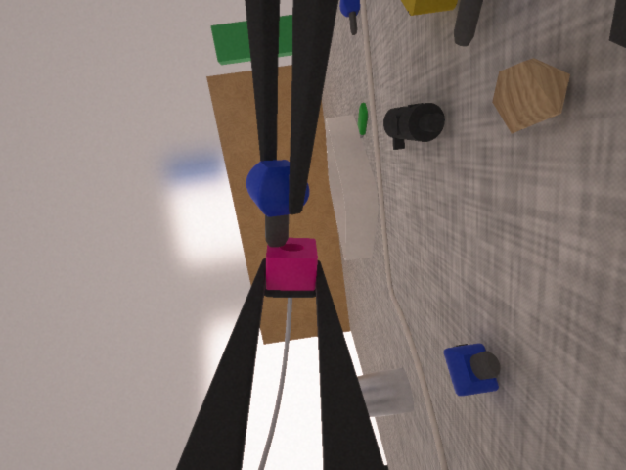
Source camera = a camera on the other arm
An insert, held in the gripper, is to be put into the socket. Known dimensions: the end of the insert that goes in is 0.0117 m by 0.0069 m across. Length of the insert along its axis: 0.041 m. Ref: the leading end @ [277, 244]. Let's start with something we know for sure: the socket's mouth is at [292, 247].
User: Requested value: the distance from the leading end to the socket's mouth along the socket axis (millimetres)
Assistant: 1.6
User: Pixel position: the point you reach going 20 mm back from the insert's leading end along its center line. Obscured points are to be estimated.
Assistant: [277, 207]
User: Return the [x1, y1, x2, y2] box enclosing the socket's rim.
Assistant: [279, 243, 304, 251]
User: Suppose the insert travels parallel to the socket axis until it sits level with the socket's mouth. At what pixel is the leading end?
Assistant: [276, 247]
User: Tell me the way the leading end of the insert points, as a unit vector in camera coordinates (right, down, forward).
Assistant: [-0.07, 0.88, 0.47]
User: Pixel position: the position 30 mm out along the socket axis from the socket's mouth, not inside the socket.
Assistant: [294, 190]
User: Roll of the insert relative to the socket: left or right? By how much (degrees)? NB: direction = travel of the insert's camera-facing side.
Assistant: 21.9° right
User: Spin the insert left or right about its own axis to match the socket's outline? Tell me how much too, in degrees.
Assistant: 21.9° left
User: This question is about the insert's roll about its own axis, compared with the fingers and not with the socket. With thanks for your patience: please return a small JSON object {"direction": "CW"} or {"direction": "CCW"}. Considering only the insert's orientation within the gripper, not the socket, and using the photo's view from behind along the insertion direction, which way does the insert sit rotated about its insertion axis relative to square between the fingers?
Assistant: {"direction": "CW"}
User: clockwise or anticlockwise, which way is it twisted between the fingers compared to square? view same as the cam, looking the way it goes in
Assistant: clockwise
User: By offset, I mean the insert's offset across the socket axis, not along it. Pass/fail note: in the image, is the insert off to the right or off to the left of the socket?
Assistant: Off to the left
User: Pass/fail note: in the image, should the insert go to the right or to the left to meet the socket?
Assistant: To the right
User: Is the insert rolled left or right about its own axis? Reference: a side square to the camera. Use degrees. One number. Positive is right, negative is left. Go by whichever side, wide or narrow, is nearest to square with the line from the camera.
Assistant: 19.7
